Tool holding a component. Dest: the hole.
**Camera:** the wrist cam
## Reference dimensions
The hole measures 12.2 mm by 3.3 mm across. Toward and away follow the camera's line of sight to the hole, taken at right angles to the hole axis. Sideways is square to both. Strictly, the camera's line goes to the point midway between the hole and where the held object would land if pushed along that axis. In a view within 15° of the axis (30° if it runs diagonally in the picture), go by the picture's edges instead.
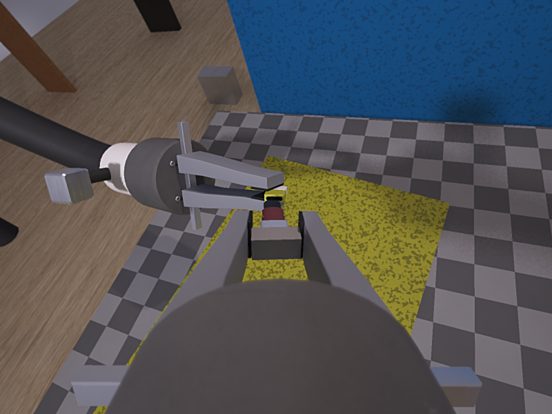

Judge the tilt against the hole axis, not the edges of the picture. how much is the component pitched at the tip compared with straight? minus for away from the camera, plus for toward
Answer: +6°
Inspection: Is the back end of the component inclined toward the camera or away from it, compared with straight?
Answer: The back end is inclined 6° away from the camera.
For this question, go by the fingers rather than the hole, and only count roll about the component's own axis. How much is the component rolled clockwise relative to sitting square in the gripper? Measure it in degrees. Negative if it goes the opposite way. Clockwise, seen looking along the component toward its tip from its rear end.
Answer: 0
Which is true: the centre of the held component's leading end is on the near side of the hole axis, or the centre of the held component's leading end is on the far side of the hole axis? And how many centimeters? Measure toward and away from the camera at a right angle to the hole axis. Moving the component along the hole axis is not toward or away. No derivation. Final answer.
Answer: 0.14 cm to the near side
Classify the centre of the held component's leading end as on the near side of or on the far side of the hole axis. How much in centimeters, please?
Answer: 0.14 cm to the near side
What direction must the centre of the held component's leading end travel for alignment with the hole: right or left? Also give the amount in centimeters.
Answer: 0.07 cm right
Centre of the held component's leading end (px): [271, 201]
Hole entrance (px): [274, 198]
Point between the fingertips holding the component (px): [275, 228]
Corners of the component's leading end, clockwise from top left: [265, 200], [278, 200], [278, 203], [265, 203]
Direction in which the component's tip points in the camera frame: [-0.06, -0.50, 0.86]
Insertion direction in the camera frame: [0.12, -0.34, 0.93]
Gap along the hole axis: 1.17 cm
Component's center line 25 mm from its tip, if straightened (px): [266, 215]
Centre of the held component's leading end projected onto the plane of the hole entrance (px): [273, 196]
